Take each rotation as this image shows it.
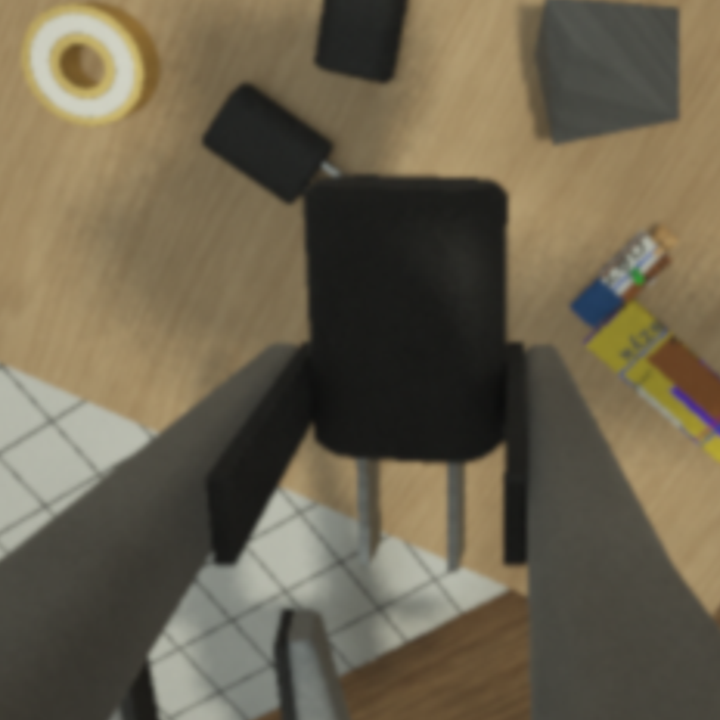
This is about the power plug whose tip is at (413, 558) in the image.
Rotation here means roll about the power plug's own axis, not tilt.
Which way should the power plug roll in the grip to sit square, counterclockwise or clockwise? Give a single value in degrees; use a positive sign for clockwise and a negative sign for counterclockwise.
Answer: -6.8
